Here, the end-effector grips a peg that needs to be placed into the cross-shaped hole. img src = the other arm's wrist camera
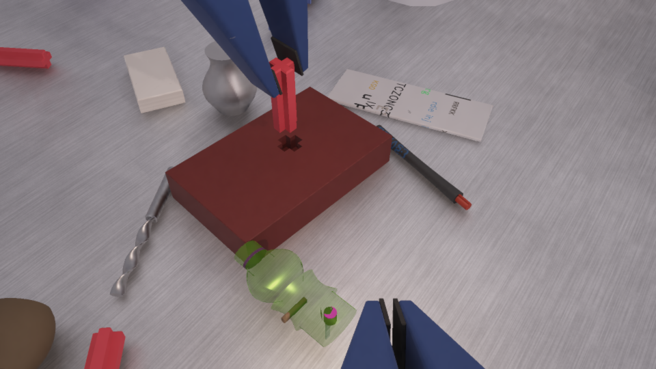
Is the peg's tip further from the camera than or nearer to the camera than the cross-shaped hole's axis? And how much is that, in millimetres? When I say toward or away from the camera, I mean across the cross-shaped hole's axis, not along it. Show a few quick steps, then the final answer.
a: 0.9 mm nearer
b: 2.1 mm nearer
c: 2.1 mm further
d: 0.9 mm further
Bottom at (285, 125), cross-shaped hole at (289, 143)
Gap along the axis ≈ 9.3 mm
Pushed straight in, it lands at (286, 140)
Its miss has a component of 2.9 px further from the camera
Scale that way ≈ 1.41 px/mm
Offset = 2.9 / 1.41 = 2.1 mm
Answer: c

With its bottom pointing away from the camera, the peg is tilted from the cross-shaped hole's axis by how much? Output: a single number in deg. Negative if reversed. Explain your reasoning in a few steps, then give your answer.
If it were straight, the peg would be seen about 50° from end-on
It's seen about 43° from end-on
Its back end leans 50 - 43 = 7° nearer to the camera, so its bottom points further from the camera
Answer: 7

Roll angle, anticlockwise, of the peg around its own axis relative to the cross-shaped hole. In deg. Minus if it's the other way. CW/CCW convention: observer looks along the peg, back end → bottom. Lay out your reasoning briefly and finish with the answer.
Across its bottom, its midline runs from (278, 130) to (292, 120)
Matched to the cross-shaped hole, that would run from (278, 130) to (292, 120)
So it's rolled about 0°
Answer: 0
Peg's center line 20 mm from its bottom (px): (283, 93)
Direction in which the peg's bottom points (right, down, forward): [-0.01, 0.59, 0.80]
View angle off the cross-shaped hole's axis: 48°
